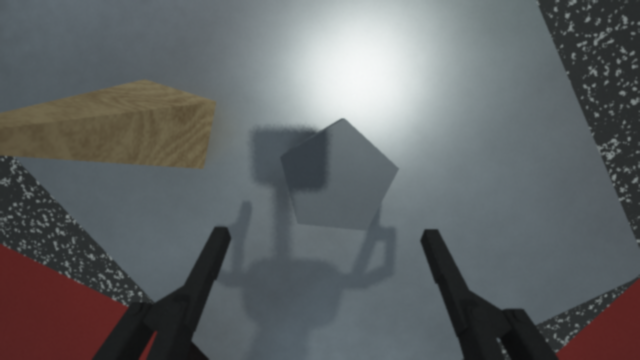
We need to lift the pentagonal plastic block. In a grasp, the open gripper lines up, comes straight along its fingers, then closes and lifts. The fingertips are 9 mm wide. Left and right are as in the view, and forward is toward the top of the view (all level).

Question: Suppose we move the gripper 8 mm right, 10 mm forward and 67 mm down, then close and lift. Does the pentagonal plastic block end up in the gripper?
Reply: Yes.

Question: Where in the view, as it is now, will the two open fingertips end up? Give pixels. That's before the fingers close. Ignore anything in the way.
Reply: (271, 180) and (400, 181)

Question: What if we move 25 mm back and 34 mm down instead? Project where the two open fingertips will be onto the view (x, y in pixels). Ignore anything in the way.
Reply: (251, 244) and (399, 246)

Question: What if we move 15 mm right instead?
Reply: (258, 232) and (451, 235)

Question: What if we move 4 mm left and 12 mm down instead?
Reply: (230, 222) and (405, 224)

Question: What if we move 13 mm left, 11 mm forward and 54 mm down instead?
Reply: (239, 184) and (377, 185)

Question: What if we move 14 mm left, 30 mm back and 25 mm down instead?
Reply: (225, 257) and (379, 259)

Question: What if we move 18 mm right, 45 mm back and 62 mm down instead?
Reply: (285, 249) and (409, 251)

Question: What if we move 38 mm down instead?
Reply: (250, 206) and (400, 208)
